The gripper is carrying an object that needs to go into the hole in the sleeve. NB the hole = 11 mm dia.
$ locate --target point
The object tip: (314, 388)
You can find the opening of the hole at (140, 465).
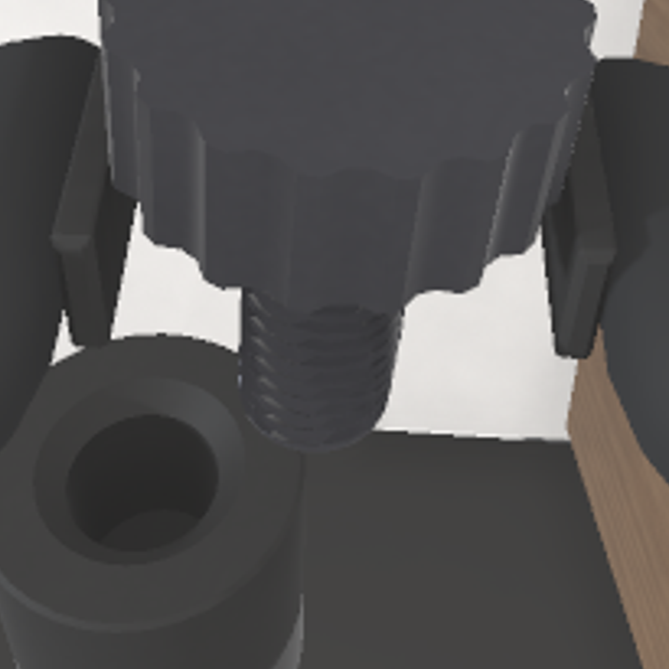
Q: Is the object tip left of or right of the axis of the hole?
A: right
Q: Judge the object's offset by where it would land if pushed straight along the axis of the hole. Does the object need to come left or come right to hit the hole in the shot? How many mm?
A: Left, 12.0 mm
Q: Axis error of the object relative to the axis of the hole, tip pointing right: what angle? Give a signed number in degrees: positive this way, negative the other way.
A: -2.7
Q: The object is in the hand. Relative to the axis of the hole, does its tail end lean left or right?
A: right
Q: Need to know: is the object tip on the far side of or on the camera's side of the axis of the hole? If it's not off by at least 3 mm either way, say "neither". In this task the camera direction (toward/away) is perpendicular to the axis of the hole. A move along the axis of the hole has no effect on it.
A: camera's side
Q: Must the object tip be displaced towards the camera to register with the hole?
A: no
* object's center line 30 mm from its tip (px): (350, 32)
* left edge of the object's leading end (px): (239, 394)
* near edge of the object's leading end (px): (323, 454)
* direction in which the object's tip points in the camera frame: [-0.12, 0.75, 0.65]
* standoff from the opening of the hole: 13.9 mm
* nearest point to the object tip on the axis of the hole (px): (124, 351)
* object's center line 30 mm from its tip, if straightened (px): (322, 36)
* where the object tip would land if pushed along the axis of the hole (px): (312, 500)
